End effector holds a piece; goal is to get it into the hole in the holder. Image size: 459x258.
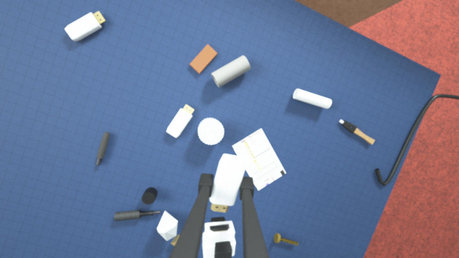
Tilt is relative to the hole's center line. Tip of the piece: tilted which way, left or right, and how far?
10° to the left

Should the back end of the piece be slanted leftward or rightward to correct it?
It should be slanted leftward.

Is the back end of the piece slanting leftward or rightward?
It slants rightward.

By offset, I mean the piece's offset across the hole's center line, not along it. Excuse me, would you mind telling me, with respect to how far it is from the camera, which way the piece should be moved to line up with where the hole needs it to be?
Nearer the camera

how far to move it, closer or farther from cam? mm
closer, 8.2 mm

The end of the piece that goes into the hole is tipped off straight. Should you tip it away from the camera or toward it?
away

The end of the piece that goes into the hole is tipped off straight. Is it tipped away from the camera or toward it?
toward

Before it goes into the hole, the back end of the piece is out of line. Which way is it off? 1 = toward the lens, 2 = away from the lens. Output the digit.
2

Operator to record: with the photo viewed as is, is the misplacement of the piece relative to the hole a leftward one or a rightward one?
Leftward
